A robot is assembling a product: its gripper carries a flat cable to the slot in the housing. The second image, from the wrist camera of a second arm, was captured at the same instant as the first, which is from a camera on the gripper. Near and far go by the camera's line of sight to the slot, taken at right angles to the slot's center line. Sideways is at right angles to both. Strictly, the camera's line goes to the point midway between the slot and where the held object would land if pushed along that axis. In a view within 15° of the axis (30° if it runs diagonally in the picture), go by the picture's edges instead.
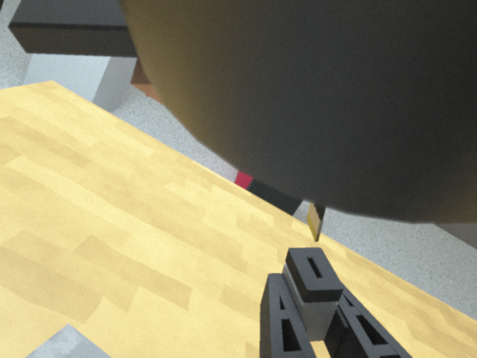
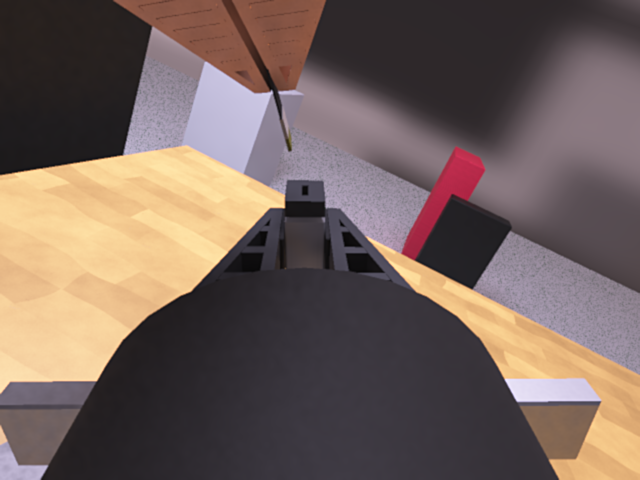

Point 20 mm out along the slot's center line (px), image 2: [305, 122]
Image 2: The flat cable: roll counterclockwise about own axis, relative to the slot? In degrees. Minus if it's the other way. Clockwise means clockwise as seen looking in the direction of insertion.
1
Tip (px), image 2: [290, 144]
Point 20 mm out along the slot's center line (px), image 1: [332, 213]
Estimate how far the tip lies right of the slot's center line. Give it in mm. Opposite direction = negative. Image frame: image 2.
-4
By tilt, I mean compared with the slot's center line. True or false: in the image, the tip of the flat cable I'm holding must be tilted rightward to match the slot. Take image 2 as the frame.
False
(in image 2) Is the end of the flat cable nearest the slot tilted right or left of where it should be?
right
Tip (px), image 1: [312, 230]
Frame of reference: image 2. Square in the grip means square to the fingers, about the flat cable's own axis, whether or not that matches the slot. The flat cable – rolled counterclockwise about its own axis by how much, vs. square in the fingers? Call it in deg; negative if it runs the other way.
16
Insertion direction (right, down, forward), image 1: [-0.15, 0.86, 0.48]
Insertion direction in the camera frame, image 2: [-0.02, 0.90, 0.44]
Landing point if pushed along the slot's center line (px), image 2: [290, 189]
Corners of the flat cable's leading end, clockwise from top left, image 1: [306, 219], [309, 219], [318, 241], [315, 242]
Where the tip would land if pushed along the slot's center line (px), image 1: [301, 267]
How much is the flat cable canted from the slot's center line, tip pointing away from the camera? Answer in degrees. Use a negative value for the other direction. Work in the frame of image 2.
16
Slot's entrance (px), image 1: [314, 267]
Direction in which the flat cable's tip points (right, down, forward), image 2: [0.19, 0.72, 0.67]
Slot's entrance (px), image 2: [305, 190]
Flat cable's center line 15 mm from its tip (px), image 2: [276, 95]
